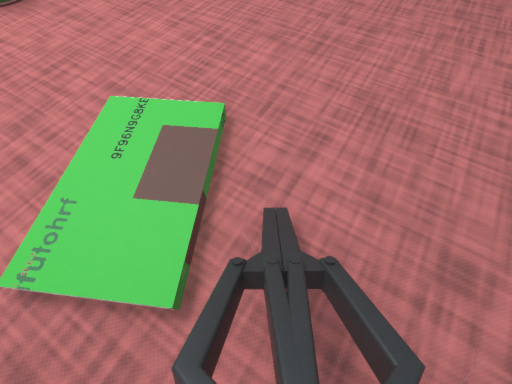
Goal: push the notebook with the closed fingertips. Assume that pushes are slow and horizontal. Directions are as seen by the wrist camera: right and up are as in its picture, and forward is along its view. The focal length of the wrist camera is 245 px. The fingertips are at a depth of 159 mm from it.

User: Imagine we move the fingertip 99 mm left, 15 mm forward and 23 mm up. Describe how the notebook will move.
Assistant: It slides along with almost no turn.
